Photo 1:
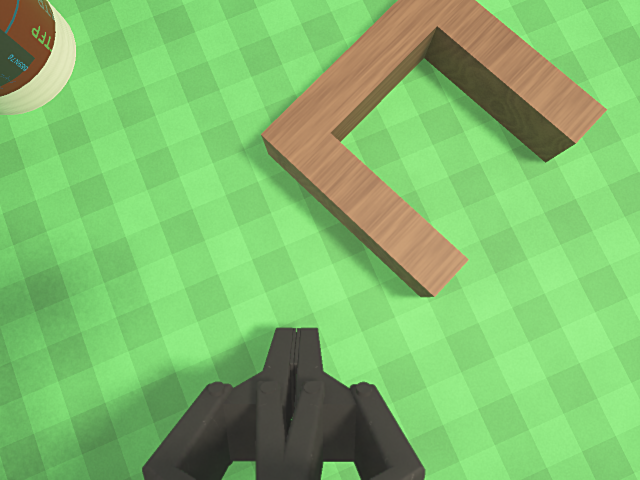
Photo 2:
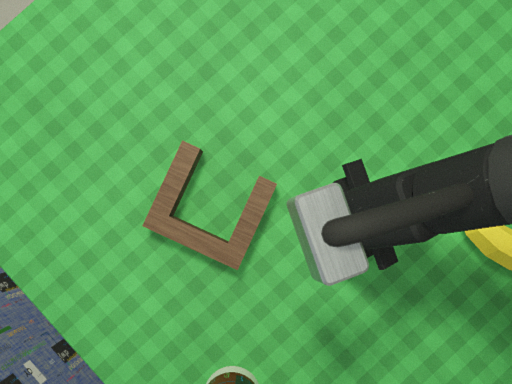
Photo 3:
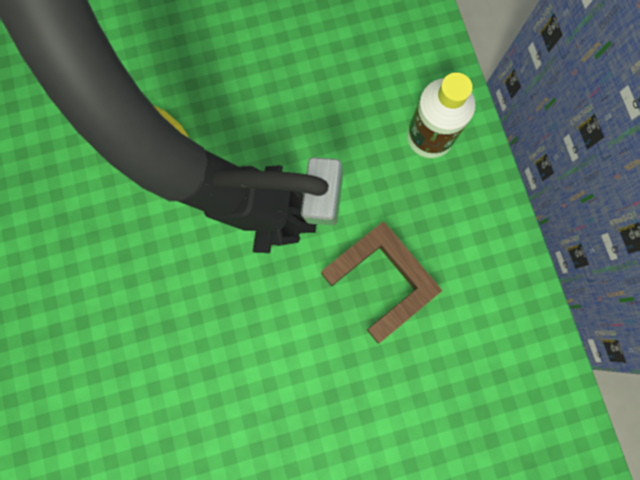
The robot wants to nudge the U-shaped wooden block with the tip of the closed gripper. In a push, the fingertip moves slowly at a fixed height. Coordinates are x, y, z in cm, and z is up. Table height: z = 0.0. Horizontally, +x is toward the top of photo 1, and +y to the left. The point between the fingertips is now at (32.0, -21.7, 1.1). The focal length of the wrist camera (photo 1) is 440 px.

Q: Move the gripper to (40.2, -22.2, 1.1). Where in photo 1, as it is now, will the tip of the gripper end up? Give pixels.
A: (312, 141)

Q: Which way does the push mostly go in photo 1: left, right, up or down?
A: up

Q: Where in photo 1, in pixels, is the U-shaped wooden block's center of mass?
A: (410, 119)

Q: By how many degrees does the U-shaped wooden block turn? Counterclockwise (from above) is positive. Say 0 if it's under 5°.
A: -18
